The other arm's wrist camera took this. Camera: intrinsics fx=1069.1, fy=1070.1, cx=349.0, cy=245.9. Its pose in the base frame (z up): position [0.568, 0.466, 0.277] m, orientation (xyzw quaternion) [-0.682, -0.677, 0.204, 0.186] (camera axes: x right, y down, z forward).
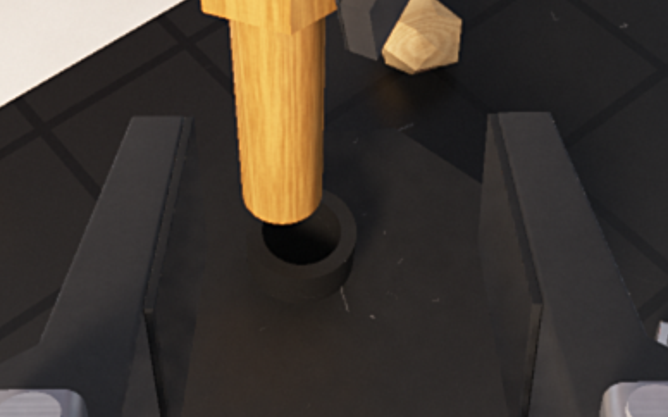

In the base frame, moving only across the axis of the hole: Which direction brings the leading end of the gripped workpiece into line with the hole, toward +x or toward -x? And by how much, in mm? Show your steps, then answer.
Move to the right ≈ 4.6 mm, along [-0.01, 1.00, -0.09]
Move away from the viewer ≈ -1.6 mm, along [-1.00, 0.00, 0.02]
x: 4.6 × -0.01 + -1.6 × -1.0 = 1.6 mm
Final answer: +x, 1.6 mm
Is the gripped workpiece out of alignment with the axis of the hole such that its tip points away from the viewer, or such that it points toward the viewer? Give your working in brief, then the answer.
Tip at (282, 192)
50 mm back along its center line: (277, 22)
If it were straight, that would be at (284, 39)
The difference has a component of 16.9 px away from the viewer
At about 4.17 px/mm, that's 16.9 / 4.17 = 4.1 mm
Its back end leans asin(4.1 / 50) = 5° that way, so its tip points toward the viewer
Final answer: Toward
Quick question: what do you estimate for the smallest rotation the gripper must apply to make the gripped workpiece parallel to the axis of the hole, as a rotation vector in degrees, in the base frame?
[-2, 5, 0]
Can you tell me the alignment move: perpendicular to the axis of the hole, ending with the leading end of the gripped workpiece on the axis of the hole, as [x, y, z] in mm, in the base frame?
[1.6, 4.5, -0.4]
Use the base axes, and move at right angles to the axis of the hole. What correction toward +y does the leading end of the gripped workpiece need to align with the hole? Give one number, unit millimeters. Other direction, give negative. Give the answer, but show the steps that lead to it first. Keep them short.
Move to the right ≈ 4.6 mm, along [-0.01, 1.00, -0.09]
Move away from the viewer ≈ -1.6 mm, along [-1.00, 0.00, 0.02]
y: 4.6 × 1.0 + -1.6 × 0.0 = 4.6 mm
Final answer: 4.6
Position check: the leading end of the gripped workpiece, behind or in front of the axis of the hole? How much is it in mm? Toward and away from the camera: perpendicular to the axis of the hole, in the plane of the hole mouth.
Behind, 1.6 mm
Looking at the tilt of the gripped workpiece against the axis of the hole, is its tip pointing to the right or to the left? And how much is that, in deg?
Right, 2°
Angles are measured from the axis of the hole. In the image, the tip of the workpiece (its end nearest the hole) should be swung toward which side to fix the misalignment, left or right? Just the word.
left
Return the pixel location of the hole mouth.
(301, 230)
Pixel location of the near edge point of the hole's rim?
(300, 265)
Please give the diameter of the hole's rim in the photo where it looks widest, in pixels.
79 px
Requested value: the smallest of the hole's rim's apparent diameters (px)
67 px
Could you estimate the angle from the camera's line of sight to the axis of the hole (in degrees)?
31°
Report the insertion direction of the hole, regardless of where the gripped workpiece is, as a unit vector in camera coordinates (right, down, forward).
[-0.06, 0.51, 0.86]
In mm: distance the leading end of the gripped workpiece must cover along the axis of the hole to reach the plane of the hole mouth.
13.5 mm
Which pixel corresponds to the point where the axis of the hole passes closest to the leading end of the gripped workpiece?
(303, 198)
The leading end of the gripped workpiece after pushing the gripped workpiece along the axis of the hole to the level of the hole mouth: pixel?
(282, 224)
